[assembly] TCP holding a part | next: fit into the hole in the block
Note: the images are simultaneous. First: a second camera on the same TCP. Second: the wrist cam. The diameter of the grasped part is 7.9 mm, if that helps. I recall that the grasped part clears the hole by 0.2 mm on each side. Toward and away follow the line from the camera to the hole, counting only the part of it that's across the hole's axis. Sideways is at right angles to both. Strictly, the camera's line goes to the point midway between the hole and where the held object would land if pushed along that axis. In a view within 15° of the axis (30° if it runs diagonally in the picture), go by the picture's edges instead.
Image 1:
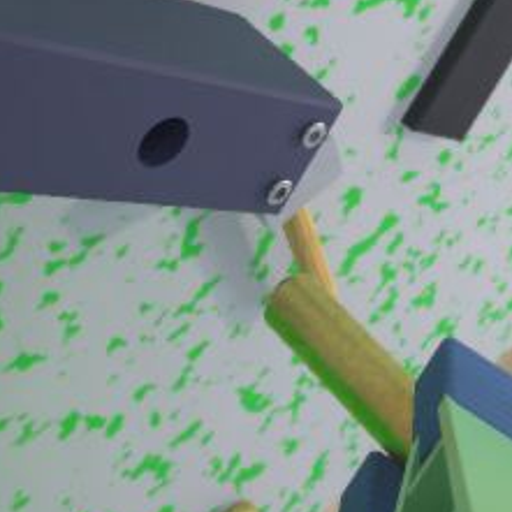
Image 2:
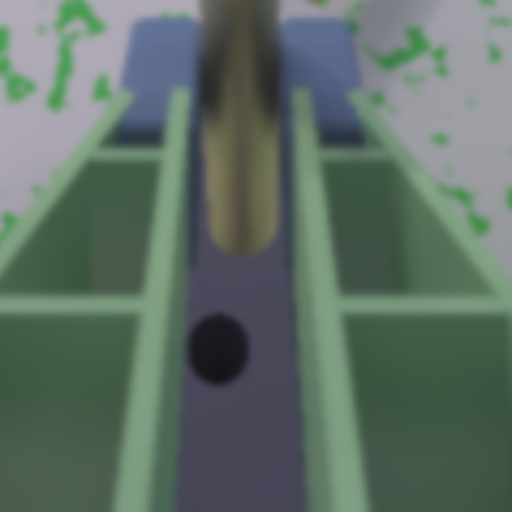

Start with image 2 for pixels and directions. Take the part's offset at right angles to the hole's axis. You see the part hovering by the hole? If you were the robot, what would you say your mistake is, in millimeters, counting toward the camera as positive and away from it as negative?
-1.9 mm
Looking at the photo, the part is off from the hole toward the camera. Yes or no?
No
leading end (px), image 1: (284, 293)
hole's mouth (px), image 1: (163, 142)
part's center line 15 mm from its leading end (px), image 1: (360, 373)
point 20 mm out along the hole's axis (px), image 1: (247, 229)
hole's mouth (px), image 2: (218, 348)
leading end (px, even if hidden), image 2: (242, 224)
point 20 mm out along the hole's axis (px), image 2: (216, 277)
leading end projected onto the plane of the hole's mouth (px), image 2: (242, 332)
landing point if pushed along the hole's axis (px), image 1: (160, 163)
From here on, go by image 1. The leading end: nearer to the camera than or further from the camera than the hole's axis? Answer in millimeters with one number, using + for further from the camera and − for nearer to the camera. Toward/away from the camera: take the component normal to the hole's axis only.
2.9
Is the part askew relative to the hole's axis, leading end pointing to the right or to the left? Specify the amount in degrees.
0°
